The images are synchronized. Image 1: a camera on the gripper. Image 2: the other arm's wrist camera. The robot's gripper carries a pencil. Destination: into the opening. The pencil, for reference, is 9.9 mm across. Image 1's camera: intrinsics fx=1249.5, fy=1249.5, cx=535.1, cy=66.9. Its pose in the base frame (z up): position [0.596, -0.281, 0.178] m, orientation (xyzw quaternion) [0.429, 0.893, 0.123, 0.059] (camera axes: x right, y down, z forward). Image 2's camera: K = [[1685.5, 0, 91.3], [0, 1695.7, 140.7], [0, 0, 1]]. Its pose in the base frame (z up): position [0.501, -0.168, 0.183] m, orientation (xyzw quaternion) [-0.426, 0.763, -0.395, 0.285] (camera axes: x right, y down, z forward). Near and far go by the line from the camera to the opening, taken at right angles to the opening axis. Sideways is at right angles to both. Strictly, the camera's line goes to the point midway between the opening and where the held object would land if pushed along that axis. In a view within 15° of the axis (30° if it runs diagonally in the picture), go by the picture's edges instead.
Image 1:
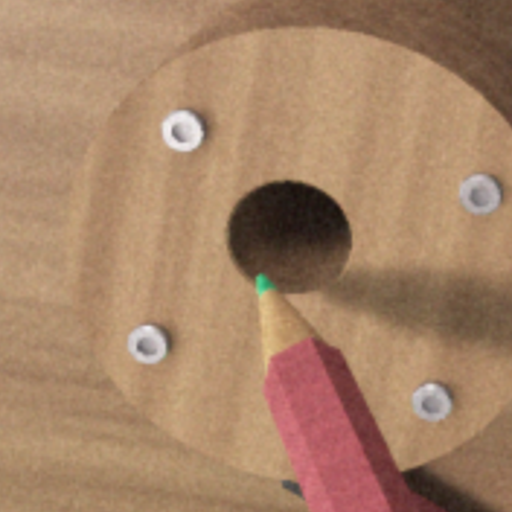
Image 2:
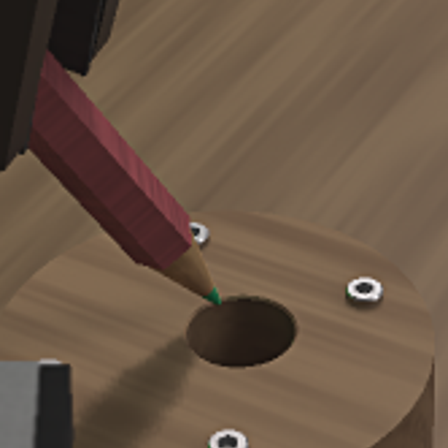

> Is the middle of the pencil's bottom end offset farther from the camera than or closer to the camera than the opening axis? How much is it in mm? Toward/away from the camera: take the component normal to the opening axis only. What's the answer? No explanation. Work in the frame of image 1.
5.8 mm farther

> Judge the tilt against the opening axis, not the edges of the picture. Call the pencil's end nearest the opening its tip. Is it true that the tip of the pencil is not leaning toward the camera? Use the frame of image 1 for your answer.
No

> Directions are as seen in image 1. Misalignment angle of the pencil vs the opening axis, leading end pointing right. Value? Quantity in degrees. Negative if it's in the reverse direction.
-30
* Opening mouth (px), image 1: (290, 239)
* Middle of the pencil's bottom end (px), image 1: (261, 277)
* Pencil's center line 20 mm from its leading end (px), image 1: (307, 381)
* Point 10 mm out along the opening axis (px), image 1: (274, 273)
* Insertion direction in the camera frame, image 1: [0.00, -0.27, 0.96]
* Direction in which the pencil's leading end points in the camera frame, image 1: [-0.43, -0.47, 0.77]
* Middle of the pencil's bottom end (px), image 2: (218, 302)
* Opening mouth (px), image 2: (240, 330)
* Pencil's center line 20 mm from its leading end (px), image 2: (156, 233)
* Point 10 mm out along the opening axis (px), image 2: (236, 273)
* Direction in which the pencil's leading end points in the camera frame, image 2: [0.48, 0.54, 0.69]
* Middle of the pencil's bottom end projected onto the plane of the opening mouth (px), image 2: (218, 309)
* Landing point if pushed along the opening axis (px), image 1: (263, 272)

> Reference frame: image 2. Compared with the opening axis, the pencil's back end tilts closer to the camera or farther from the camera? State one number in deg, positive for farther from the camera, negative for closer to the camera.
-20

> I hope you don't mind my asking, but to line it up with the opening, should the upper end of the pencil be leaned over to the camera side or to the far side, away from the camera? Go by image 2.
Far side
